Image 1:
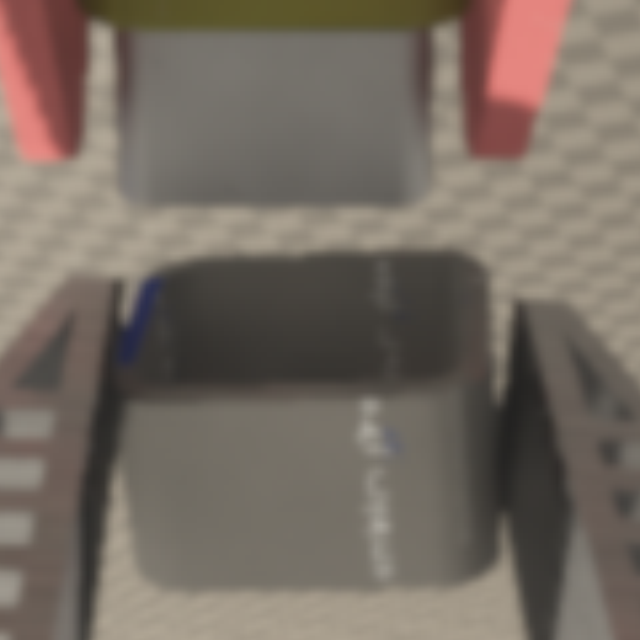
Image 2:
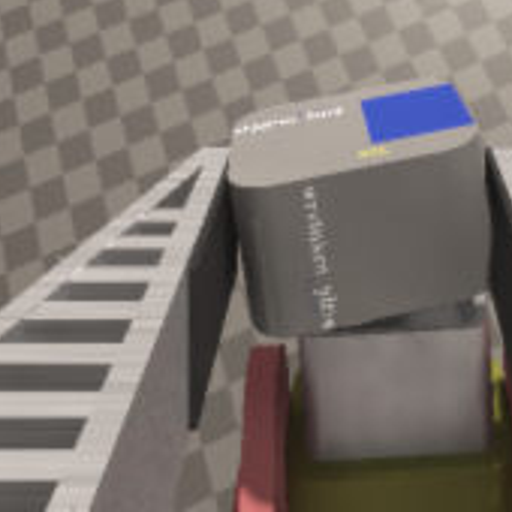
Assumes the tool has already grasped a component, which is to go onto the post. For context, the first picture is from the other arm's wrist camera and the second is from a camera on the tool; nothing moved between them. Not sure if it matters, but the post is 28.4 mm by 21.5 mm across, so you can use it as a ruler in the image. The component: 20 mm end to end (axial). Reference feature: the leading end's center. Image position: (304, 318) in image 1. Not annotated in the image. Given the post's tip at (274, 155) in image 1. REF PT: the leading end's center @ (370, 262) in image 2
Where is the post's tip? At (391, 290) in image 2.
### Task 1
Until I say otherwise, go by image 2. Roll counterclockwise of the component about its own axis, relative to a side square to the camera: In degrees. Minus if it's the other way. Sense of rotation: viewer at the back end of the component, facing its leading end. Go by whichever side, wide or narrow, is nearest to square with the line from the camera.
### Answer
1.4
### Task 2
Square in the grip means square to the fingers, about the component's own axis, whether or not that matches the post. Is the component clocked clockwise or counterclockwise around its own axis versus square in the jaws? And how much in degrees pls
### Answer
counterclockwise, 5.8°
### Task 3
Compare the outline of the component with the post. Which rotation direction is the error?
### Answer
Counterclockwise
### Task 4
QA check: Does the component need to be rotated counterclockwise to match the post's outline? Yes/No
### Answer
No
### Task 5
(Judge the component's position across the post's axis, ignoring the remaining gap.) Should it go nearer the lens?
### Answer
No
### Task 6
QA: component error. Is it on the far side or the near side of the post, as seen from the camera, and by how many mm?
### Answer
Near side, 11.6 mm
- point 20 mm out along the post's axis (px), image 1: (274, 338)
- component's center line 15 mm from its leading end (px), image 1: (318, 458)
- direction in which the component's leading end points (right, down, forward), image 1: [-0.09, -0.93, -0.36]
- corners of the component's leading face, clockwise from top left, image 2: (254, 238), (464, 195), (509, 292), (250, 348)
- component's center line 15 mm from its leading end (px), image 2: (353, 160)
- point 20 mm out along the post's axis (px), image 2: (383, 162)
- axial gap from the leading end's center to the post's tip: 10.9 mm
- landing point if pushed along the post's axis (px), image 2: (374, 338)
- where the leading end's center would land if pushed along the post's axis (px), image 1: (305, 211)
